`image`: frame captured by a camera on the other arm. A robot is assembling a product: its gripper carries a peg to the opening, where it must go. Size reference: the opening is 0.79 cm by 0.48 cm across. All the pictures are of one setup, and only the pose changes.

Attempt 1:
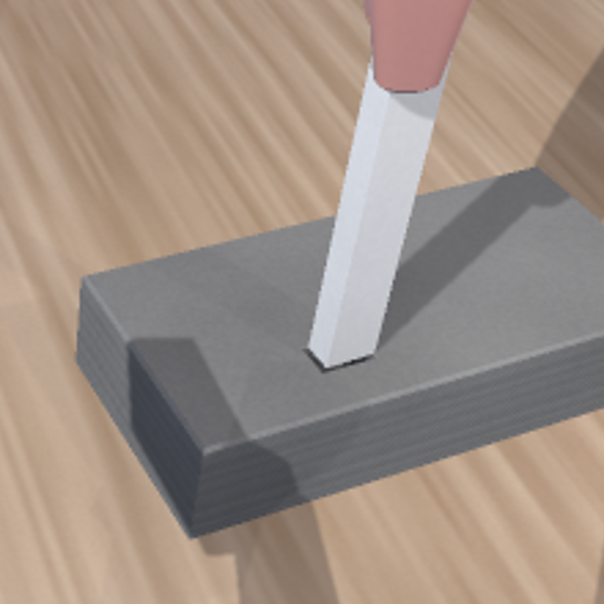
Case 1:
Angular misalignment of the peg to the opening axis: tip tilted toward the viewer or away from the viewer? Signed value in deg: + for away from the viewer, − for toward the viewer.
0
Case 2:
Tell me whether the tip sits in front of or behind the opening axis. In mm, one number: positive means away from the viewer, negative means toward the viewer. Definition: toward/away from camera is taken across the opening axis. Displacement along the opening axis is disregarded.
0.2
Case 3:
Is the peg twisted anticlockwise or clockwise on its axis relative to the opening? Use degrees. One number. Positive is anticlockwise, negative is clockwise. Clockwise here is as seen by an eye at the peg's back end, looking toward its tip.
2

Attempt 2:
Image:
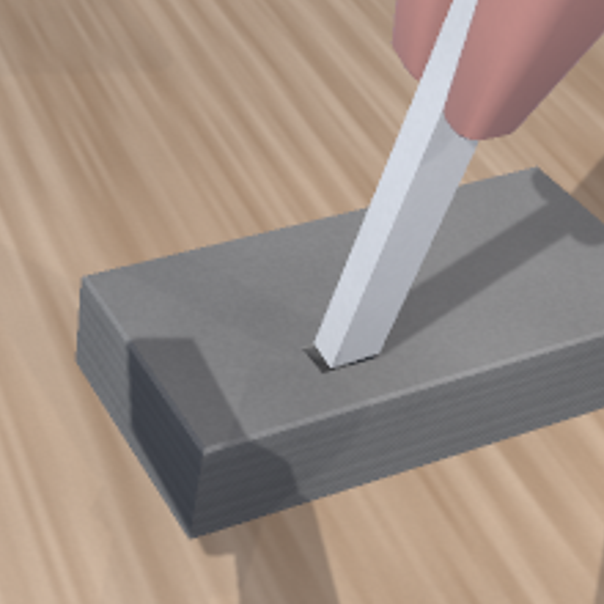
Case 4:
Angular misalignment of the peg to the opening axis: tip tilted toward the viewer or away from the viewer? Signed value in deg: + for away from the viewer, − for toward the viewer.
8
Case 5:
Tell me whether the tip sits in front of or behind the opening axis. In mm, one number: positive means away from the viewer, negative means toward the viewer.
-1.2
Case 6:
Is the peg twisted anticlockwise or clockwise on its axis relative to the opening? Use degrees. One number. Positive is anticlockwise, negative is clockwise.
1
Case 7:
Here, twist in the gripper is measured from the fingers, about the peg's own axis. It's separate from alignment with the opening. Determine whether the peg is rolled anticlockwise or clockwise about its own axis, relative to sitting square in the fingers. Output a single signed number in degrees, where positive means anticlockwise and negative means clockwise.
3

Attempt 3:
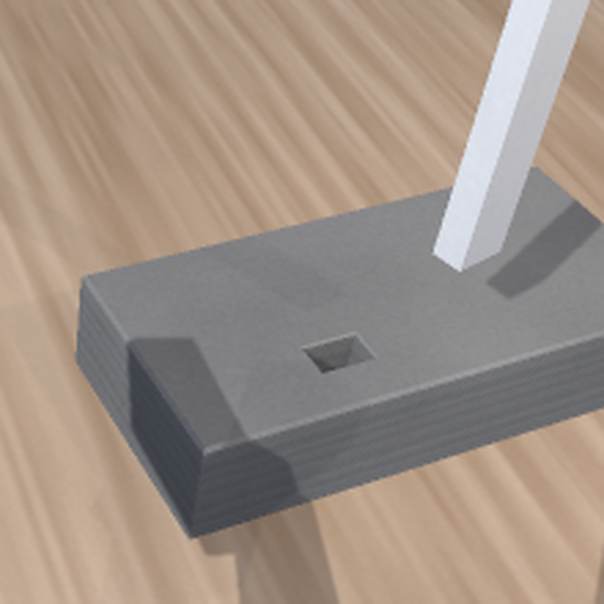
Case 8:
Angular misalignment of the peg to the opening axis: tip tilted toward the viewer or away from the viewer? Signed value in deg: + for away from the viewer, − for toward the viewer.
-1
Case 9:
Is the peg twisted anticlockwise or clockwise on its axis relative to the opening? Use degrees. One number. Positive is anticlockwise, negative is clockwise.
13

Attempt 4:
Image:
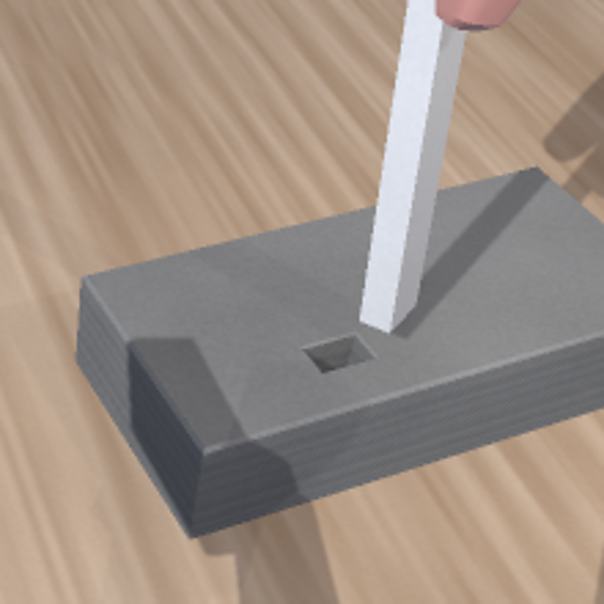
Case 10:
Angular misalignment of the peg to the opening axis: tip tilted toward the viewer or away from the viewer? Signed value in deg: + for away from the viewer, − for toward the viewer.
-2
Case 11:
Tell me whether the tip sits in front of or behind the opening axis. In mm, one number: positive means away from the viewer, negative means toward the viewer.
4.1
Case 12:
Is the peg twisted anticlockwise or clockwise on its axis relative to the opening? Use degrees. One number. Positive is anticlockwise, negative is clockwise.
29

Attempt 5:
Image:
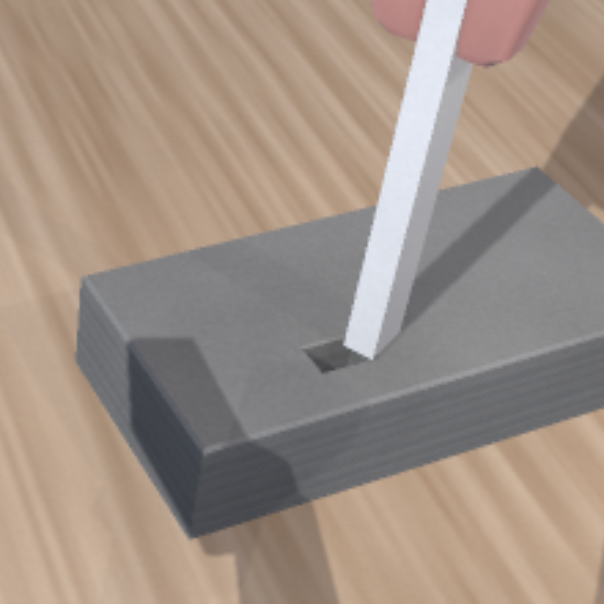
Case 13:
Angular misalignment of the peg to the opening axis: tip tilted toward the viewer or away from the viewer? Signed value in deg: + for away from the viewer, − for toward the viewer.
-2
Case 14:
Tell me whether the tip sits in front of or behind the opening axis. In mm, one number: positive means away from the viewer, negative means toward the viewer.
3.6
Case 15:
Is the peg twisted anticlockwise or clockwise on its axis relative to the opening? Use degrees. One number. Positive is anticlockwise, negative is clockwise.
28

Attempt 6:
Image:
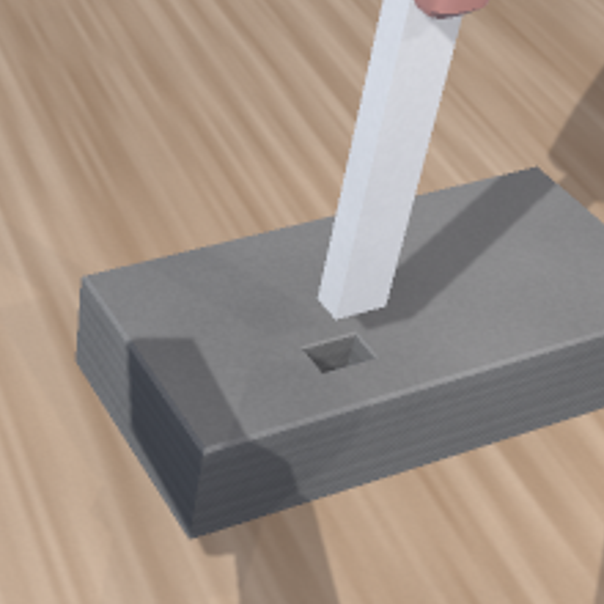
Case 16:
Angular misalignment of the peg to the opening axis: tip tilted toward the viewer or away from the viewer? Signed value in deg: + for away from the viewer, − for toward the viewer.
0
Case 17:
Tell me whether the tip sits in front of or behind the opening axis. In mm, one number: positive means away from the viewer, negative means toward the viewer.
0.0
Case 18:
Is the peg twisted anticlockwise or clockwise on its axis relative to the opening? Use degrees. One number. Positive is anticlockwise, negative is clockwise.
0
